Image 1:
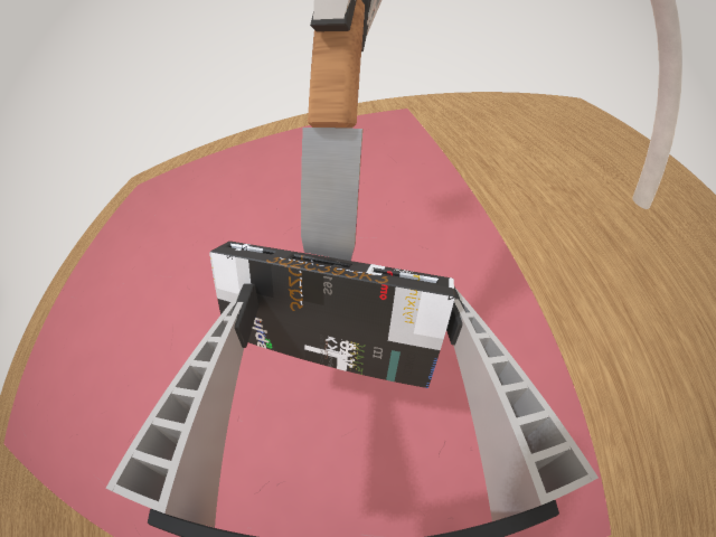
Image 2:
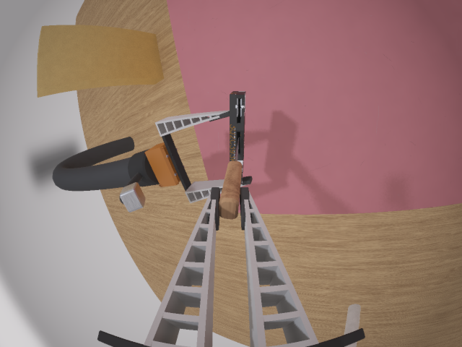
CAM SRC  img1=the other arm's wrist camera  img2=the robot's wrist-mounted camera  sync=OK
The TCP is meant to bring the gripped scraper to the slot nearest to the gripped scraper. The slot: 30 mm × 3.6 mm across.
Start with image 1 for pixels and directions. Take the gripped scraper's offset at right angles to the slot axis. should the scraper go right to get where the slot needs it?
no

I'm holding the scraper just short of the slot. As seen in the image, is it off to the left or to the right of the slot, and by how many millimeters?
To the right, 3.3 mm
